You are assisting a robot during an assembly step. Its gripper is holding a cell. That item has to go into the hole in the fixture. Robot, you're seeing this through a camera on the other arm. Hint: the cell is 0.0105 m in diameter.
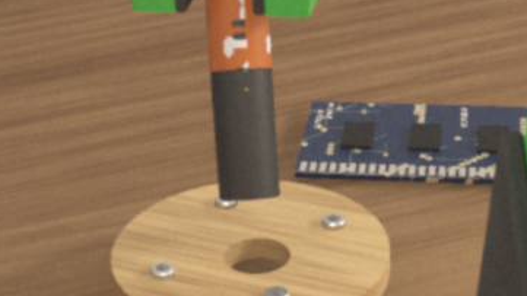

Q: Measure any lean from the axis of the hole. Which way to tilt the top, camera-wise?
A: Toward the camera.
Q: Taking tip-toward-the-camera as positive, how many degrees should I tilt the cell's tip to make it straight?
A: -26 degrees
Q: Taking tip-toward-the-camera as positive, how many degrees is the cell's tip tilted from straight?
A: 26 degrees
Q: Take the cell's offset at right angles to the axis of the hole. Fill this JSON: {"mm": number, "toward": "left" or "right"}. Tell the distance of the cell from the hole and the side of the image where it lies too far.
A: {"mm": 1, "toward": "left"}
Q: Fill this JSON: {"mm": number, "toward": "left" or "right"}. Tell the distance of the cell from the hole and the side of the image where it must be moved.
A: {"mm": 1, "toward": "right"}
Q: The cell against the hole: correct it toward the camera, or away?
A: toward the camera
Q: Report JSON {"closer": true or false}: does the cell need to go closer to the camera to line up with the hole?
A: {"closer": true}
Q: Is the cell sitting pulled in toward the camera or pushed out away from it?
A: Pushed out away from the camera, 4 mm.
